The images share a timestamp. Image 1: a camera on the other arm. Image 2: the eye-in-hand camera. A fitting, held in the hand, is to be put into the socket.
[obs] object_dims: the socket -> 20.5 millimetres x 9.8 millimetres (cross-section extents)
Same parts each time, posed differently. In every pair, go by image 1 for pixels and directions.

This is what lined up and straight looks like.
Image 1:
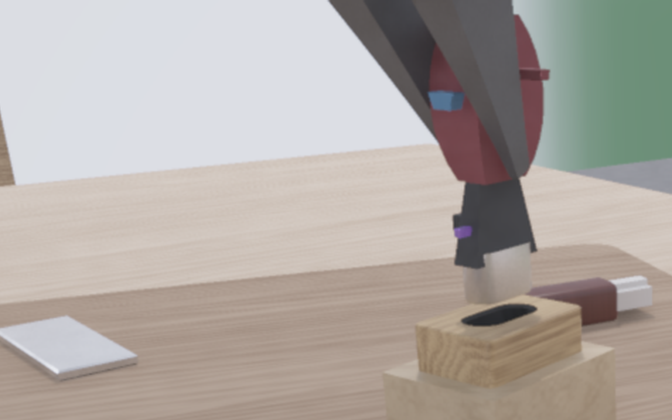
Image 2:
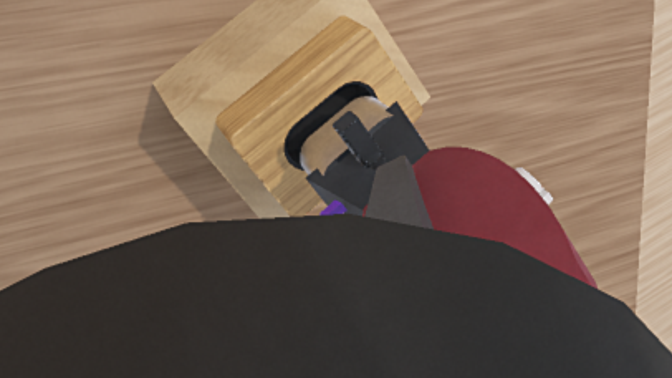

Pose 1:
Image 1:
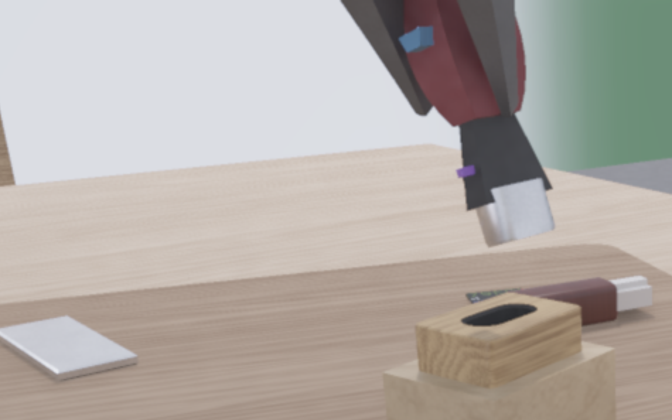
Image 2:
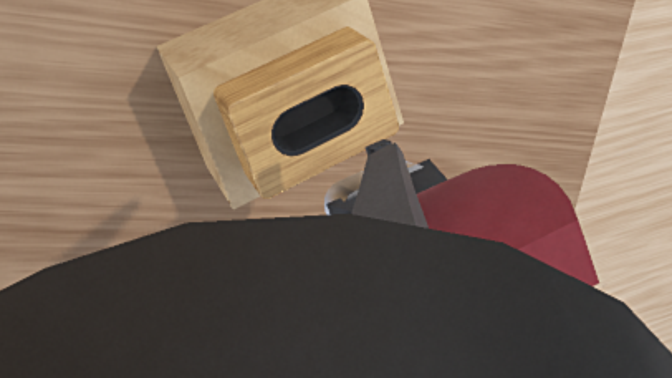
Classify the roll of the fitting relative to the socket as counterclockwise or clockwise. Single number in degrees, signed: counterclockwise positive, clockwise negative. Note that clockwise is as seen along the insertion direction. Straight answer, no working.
-4
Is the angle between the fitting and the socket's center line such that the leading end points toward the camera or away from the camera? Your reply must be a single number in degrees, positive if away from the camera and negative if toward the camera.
-13
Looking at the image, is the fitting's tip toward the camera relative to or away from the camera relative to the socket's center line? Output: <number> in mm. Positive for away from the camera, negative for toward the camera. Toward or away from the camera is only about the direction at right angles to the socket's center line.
-5.3
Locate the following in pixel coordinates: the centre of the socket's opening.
(499, 314)
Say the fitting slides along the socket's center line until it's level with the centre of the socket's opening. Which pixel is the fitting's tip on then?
(526, 319)

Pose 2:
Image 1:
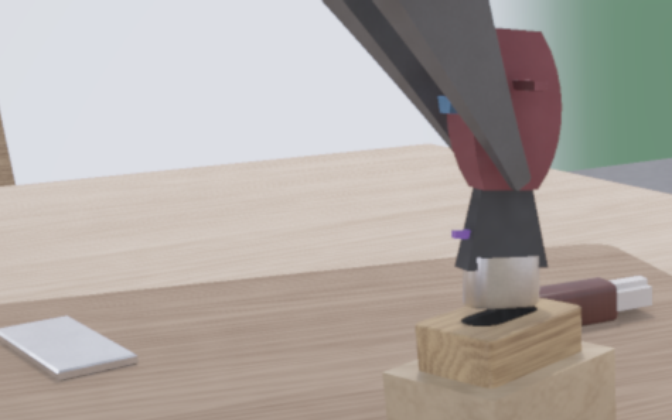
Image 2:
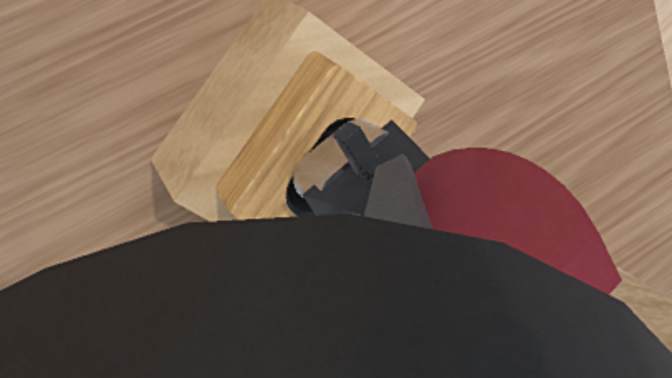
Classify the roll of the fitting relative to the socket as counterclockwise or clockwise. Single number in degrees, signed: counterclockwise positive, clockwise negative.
-22
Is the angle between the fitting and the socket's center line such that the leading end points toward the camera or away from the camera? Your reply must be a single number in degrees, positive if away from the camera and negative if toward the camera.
-5
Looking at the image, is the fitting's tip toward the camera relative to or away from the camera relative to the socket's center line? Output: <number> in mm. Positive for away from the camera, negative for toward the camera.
2.8
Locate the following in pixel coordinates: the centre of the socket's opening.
(499, 314)
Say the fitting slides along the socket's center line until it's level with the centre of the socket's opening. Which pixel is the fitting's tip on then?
(501, 311)

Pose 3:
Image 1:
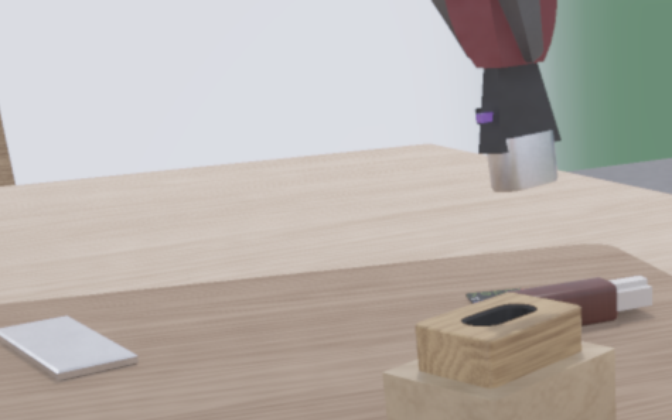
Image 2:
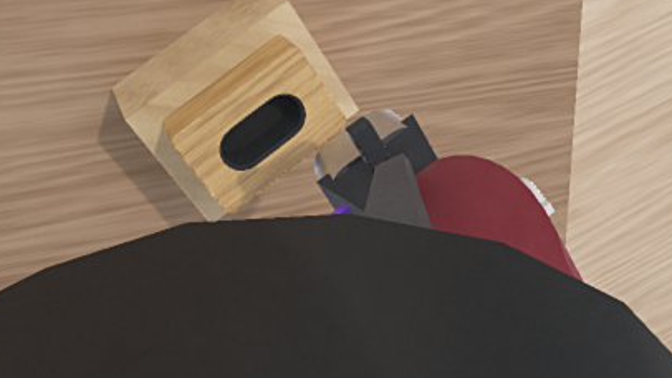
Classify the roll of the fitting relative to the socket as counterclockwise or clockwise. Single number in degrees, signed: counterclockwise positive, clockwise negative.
-2
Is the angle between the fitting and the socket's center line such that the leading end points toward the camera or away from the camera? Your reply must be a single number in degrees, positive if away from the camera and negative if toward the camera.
-2
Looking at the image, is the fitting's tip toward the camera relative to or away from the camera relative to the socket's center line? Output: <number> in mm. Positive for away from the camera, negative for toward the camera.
9.7
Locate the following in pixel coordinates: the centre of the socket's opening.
(499, 314)
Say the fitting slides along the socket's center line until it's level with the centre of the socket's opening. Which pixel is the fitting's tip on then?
(530, 302)

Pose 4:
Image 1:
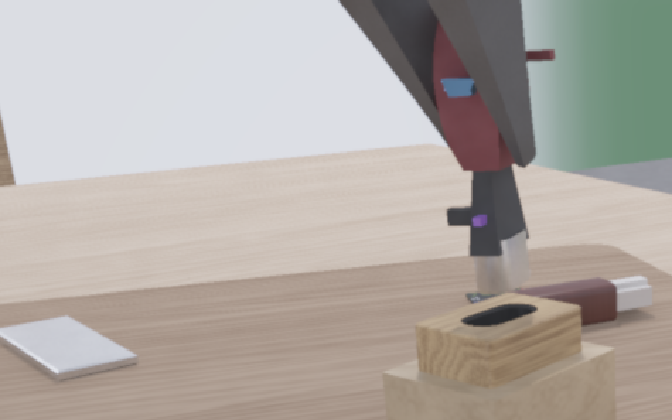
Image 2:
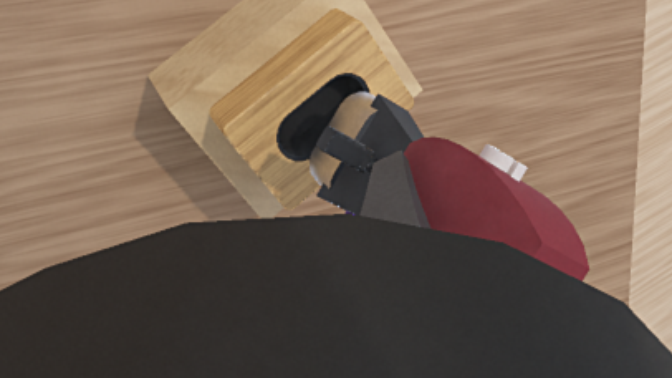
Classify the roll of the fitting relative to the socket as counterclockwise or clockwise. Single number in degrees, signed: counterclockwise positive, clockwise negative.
21
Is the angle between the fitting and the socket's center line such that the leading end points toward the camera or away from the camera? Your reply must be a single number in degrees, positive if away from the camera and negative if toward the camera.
-2
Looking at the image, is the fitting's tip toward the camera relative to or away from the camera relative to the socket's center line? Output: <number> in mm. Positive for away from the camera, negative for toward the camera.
-1.2
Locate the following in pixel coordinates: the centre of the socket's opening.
(499, 314)
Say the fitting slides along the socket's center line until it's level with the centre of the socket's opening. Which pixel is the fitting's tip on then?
(505, 315)

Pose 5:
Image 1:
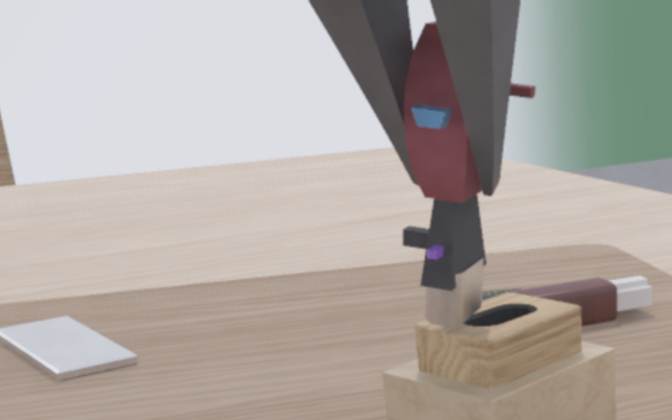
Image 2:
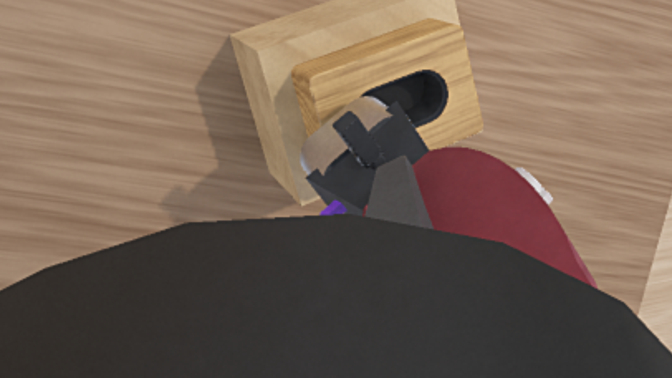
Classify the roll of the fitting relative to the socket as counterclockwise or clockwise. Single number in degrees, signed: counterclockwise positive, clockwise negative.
21
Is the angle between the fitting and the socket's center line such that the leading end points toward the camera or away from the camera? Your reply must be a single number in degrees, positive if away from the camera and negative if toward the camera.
4
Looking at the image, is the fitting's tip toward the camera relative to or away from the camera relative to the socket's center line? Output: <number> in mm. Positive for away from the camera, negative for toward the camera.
-10.6
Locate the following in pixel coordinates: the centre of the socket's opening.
(499, 314)
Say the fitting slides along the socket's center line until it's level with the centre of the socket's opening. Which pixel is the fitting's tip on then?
(455, 329)
